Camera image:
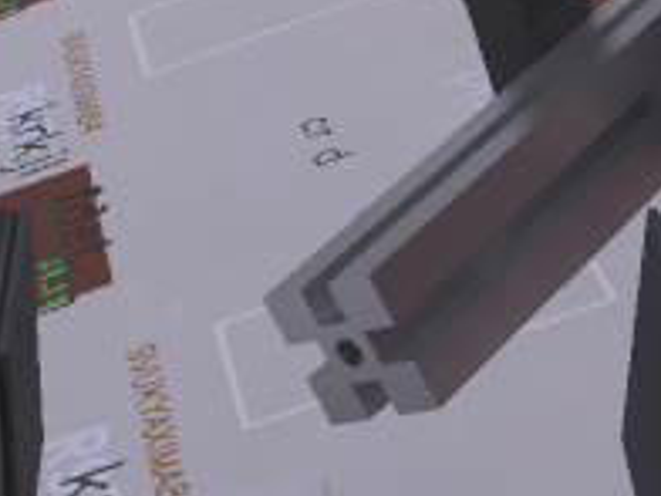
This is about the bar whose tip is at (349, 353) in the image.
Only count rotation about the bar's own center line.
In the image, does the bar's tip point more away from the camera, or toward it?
toward
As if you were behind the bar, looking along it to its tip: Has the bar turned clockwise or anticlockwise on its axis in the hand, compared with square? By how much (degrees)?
18° clockwise
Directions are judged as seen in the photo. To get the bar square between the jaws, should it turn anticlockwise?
no
